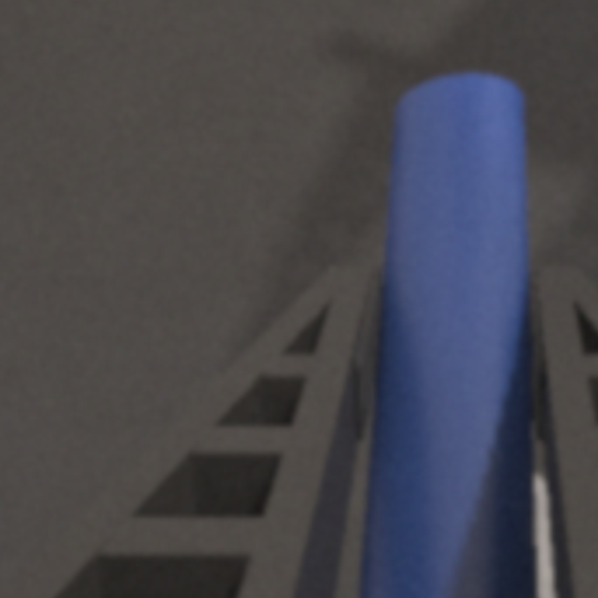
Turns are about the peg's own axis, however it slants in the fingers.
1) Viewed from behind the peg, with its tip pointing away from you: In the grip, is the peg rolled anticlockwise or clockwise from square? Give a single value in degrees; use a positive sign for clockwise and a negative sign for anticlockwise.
-17

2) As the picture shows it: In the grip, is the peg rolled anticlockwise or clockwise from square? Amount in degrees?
anticlockwise, 17 degrees

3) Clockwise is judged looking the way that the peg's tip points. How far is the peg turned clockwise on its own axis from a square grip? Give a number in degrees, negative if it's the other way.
-17

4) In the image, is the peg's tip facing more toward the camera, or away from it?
away
